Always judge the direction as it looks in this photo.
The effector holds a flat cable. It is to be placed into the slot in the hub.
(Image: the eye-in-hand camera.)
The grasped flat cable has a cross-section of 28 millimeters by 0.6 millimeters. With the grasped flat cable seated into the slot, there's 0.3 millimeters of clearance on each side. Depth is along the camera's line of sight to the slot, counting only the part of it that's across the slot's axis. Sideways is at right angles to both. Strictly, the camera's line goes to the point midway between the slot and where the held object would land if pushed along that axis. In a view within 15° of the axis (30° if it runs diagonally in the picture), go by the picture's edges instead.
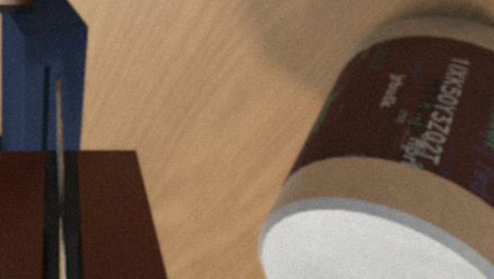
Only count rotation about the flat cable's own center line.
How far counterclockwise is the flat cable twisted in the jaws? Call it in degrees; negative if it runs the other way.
2

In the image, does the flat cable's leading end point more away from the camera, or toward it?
away
